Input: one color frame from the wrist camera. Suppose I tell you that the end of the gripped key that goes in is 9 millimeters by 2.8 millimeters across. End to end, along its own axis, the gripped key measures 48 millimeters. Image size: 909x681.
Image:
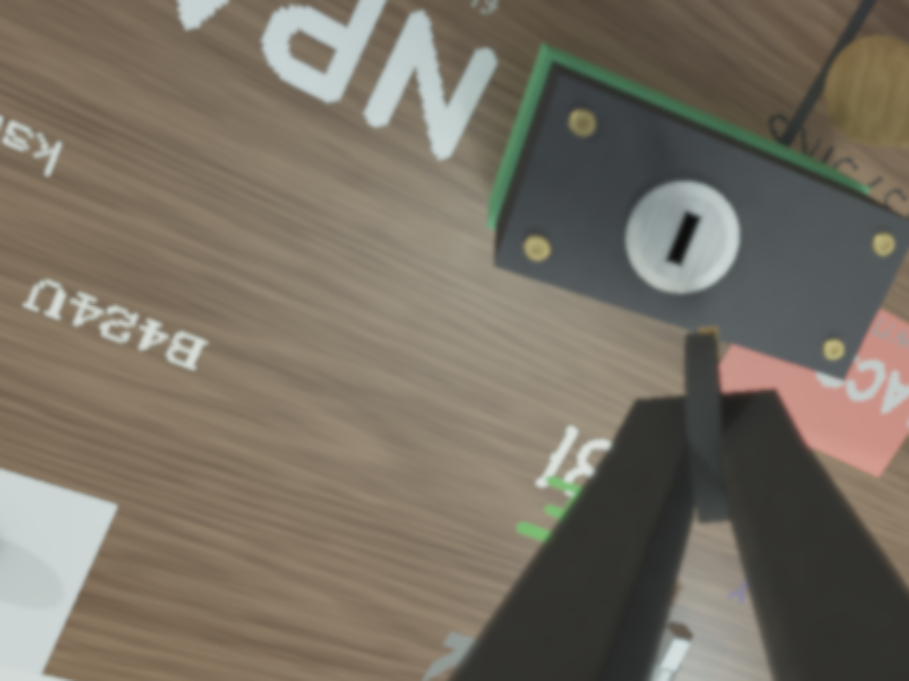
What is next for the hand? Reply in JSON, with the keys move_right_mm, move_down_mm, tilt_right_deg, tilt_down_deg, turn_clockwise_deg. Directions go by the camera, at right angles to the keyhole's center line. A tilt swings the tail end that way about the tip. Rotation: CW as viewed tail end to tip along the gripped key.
{"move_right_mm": -2.1, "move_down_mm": -13.7, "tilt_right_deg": 12, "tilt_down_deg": 4, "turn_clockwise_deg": 28}

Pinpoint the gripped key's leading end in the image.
(709, 335)

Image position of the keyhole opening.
(683, 238)

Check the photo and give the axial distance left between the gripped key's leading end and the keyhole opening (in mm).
10.2

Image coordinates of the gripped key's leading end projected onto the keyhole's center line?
(695, 255)

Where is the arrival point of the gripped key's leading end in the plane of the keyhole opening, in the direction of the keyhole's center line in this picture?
(697, 314)
